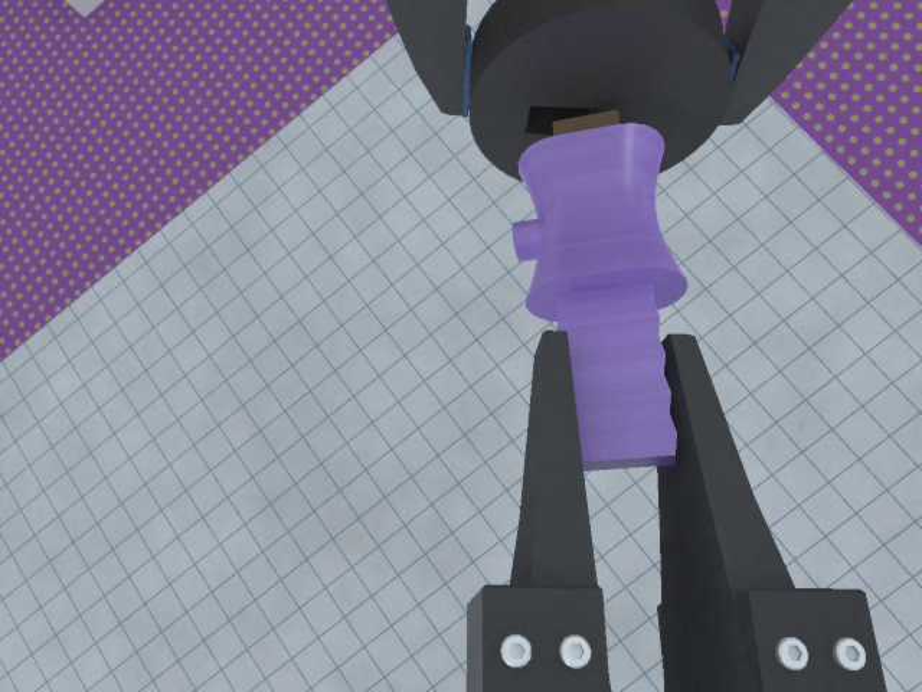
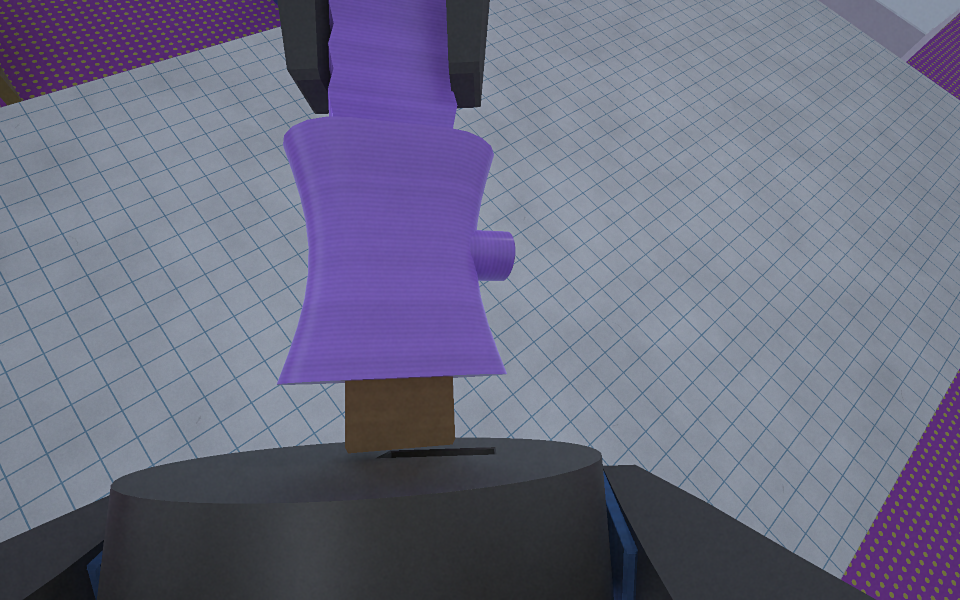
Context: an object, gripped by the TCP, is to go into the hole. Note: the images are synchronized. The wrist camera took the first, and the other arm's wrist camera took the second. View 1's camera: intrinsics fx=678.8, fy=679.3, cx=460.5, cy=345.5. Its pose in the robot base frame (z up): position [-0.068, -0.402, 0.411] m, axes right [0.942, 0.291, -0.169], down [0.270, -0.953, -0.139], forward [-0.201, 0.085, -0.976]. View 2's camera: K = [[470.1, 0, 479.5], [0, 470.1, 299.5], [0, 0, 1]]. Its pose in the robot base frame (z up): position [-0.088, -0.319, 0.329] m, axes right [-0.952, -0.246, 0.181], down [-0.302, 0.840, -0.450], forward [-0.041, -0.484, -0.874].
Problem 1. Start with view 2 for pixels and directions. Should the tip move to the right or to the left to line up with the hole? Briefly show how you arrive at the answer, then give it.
Tip at (398, 445), hole at (439, 452)
Gap along the axis ≈ 1.1 mm
Pushed straight in, it lands at (398, 453)
Its miss has a component of 40.9 px to the left
Scale that way ≈ 7.1 px/mm
Offset = 40.9 / 7.1 = 5.8 mm
=> Right
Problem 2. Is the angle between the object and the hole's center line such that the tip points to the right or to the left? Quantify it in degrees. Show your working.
Tip at (398, 445)
50 mm back along its center line: (392, 125)
If it were straight, that would be at (399, 129)
The difference has a component of 6.2 px to the left
At about 6.21 px/mm, that's 6.2 / 6.21 = 1.0 mm
Its back end leans asin(1.0 / 50) = 1° that way, so its tip points to the right
=> Right, 1°
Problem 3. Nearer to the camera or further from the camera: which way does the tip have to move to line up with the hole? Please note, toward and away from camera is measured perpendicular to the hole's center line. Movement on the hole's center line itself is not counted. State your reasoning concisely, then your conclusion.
View 2: tip at (398, 445), hole at (439, 452)
View 1: tip at (586, 127), hole at (561, 122)
Let g be the gap along the axis, d the offset away from view 2's camera, and s the offset to the right in view 2
s ≈ -5.8 mm
In view 2 it looks 1.1 mm out along the axis: 0.99 g + 0.1 d = 1.1
In view 1 it looks 1.8 mm out along the axis: 0.76 g + 0.65 d - 0.05 s = 1.8
Solving: g = 1.0 mm, d = 1.2 mm
=> Nearer
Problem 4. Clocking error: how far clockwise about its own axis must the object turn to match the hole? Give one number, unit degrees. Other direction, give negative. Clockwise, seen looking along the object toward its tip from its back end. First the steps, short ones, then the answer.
Across its tip, its midline runs from (347, 450) to (446, 441)
Matched to the hole, that would run from (349, 448) to (447, 443)
So it's rolled about 17° anticlockwise
=> +17
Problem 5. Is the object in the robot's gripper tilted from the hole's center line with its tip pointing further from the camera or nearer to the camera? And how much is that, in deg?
Further, 1°
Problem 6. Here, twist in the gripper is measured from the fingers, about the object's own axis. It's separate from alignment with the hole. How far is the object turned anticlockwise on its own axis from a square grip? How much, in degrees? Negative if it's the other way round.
+17
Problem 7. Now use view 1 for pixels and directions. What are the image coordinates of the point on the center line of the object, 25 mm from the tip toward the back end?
(596, 216)
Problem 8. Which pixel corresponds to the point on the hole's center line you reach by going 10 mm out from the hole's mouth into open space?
(563, 157)
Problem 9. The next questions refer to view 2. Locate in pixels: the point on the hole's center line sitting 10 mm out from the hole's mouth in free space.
(438, 380)
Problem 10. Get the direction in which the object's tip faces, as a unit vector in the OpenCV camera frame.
[0.05, 0.98, -0.18]
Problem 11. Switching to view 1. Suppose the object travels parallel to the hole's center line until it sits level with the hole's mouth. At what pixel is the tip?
(586, 123)
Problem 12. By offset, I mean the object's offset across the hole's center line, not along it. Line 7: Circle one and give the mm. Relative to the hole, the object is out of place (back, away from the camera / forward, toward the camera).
Back, away from the camera, 1.7 mm
